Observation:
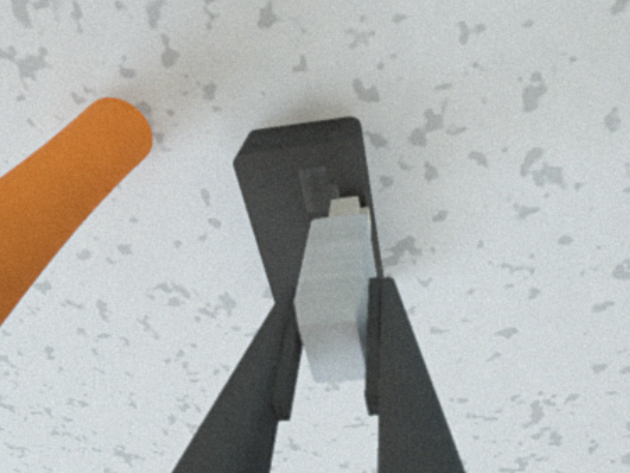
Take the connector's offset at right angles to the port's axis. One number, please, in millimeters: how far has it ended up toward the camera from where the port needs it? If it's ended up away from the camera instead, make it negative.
-4.8 mm
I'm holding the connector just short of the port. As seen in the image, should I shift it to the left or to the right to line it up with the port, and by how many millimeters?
To the left, 9.4 mm
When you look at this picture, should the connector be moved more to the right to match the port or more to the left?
left
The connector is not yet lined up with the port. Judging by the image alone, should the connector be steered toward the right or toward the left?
Toward the left
